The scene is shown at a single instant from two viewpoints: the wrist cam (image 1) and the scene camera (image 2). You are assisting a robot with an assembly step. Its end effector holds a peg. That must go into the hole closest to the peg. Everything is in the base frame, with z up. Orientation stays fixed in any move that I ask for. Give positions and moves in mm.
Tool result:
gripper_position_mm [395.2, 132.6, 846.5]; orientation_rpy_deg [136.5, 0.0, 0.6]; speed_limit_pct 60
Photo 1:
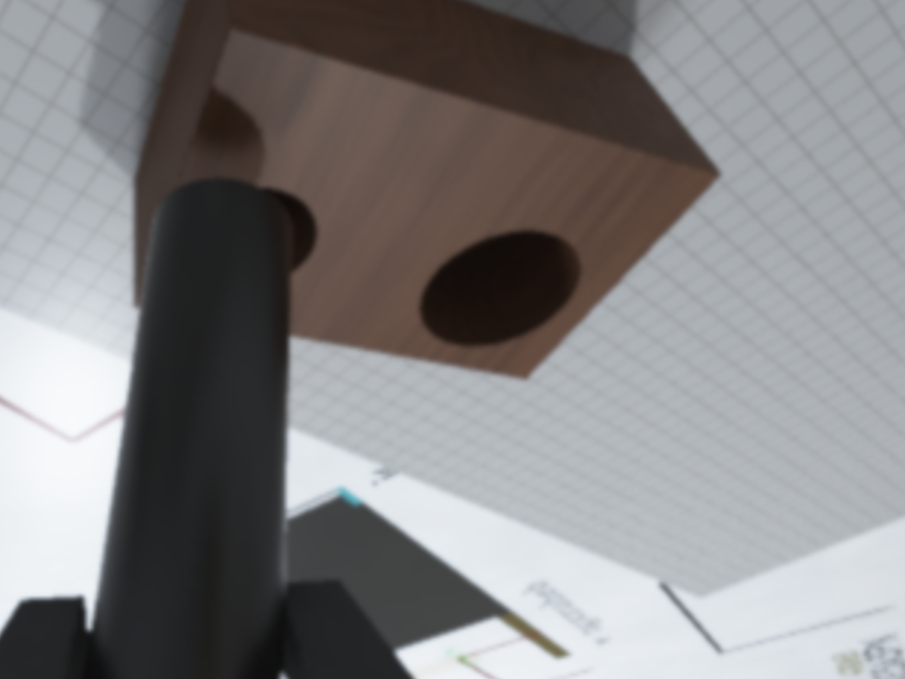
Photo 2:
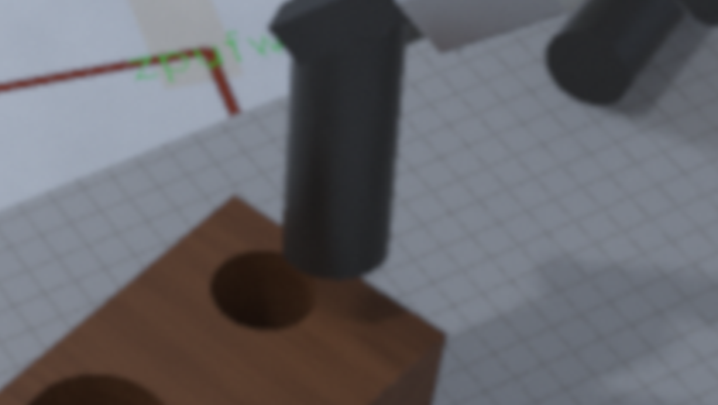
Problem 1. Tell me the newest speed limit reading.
60%

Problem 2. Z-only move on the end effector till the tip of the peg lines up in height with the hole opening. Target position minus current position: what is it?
[0.0, 0.0, -12.6]

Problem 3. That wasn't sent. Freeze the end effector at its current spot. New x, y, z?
[395.2, 132.6, 846.5]
